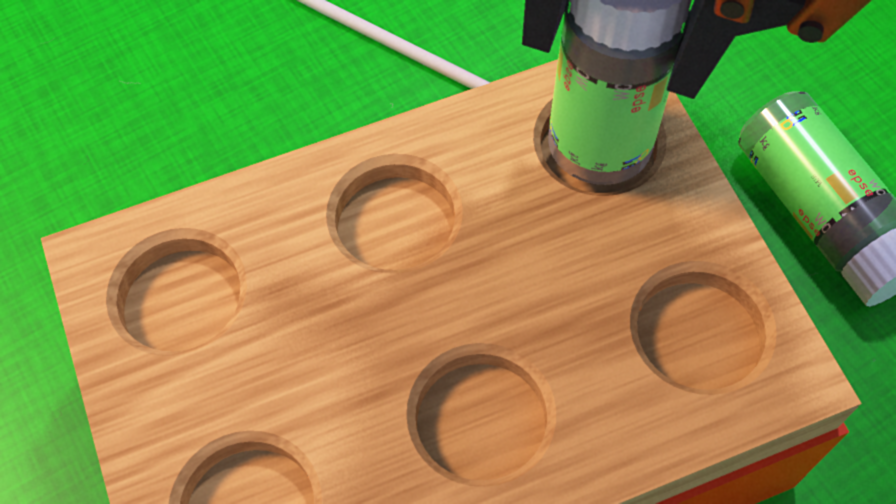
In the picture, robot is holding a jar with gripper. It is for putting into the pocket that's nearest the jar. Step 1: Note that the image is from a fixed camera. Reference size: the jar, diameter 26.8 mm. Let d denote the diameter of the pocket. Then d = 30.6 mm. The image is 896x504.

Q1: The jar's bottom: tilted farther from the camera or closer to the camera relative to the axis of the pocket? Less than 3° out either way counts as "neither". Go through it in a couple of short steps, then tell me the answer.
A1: Bottom at (599, 144)
50 mm back along its center line: (625, 18)
If it were straight, that would be at (622, 21)
The difference has a component of 3.9 px farther from the camera
At about 3.65 px/mm, that's 3.9 / 3.65 = 1.1 mm
Its back end leans asin(1.1 / 50) = 1° that way, so its bottom points closer to the camera
So: neither
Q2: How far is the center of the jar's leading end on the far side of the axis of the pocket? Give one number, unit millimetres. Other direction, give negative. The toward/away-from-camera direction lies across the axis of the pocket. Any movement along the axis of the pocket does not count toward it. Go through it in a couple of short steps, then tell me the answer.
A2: Bottom at (599, 144), pocket at (599, 138)
Gap along the axis ≈ 0.8 mm
Pushed straight in, it lands at (599, 146)
Its miss has a component of 7.8 px closer to the camera
Scale that way ≈ 3.26 px/mm
Offset = 7.8 / 3.26 = 2.4 mm
So: -2.4
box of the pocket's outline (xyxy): [540, 89, 658, 189]
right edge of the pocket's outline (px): (658, 148)
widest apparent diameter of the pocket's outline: 118 px
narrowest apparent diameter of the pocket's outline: 98 px
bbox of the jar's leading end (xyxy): [555, 108, 643, 182]
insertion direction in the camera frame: [0.03, 0.45, 0.89]
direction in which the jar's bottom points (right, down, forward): [0.01, 0.47, 0.88]
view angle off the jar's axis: 34°
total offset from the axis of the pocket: 2.4 mm
